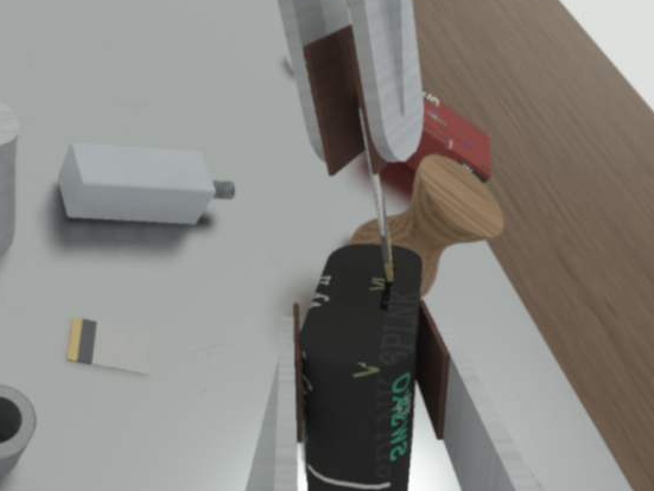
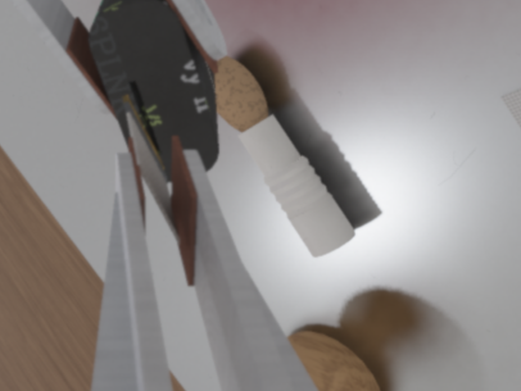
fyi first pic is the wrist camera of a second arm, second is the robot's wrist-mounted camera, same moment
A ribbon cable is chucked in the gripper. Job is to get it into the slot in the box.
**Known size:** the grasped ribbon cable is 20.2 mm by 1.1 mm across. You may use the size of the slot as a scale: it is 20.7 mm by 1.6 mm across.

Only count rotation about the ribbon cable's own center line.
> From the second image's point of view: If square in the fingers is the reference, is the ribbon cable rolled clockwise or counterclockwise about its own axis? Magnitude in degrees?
Counterclockwise, 25 degrees
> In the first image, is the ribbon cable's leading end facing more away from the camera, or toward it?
Away
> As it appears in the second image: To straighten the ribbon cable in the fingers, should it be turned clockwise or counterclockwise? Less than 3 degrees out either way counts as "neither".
Clockwise
